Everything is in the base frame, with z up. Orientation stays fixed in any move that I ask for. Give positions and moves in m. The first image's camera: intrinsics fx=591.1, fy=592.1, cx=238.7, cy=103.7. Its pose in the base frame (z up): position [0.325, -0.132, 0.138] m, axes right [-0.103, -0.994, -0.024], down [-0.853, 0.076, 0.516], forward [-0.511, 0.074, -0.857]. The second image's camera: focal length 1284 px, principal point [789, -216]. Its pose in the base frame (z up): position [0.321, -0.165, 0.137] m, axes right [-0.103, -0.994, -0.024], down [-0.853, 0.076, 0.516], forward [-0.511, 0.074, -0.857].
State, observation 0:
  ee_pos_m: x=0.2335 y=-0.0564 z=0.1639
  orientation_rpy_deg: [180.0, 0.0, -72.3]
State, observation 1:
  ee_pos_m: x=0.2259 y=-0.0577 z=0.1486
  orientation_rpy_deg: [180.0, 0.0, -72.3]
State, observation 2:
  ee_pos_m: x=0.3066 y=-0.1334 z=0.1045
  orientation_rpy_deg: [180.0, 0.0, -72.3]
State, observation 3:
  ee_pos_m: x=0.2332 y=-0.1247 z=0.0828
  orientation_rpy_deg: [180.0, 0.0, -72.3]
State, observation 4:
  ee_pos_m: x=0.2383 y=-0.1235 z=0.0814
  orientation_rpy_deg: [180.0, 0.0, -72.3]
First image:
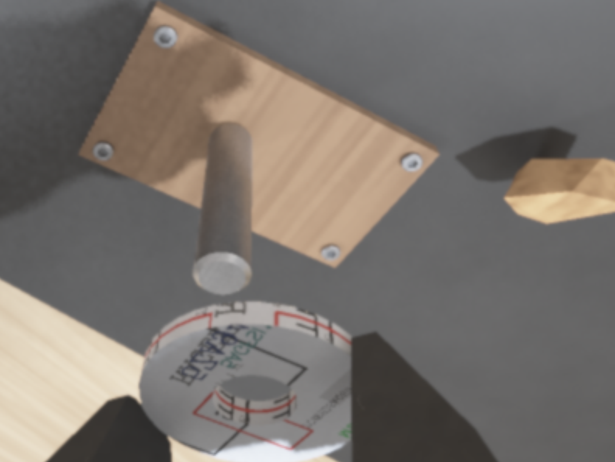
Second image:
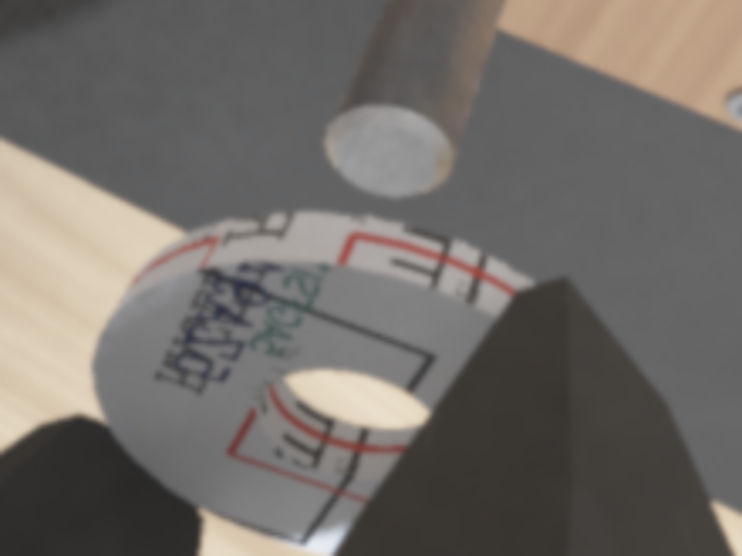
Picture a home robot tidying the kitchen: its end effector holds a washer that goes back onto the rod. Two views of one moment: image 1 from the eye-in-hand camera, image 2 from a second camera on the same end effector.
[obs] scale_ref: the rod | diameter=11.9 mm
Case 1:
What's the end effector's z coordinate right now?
0.0814

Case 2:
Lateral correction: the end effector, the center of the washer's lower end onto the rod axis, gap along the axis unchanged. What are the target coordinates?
x=0.2344 y=-0.1163 z=0.0814
